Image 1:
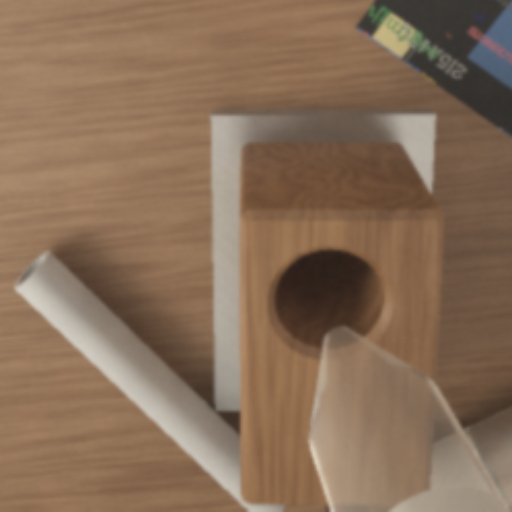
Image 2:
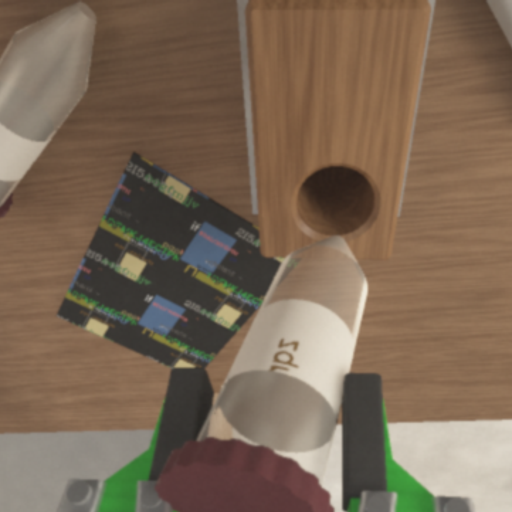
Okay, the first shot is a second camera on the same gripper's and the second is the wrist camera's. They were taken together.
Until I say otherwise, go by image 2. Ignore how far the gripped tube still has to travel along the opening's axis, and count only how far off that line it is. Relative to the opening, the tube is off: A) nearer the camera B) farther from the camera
B
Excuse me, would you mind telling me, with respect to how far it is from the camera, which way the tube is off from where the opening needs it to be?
Too far from the camera
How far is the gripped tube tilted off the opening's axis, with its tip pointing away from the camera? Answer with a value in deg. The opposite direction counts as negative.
5
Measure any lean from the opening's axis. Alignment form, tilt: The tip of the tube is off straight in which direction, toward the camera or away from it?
The tip is off straight by 5° away from the camera.
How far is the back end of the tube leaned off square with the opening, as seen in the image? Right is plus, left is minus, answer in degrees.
-10°
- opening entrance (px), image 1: (330, 304)
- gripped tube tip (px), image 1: (338, 339)
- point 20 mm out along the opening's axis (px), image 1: (340, 354)
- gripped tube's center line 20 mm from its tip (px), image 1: (369, 406)
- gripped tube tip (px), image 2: (335, 244)
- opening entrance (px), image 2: (335, 205)
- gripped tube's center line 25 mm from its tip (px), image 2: (321, 285)
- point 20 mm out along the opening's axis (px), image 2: (335, 237)
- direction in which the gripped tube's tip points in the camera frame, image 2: [0.25, -0.65, 0.72]
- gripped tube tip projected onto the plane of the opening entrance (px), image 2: (335, 213)
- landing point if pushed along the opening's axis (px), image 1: (329, 292)
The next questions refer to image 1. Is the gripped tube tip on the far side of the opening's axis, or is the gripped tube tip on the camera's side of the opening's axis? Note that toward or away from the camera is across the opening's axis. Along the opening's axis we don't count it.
camera's side
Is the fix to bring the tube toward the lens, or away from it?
Away from the lens, 3.4 mm.
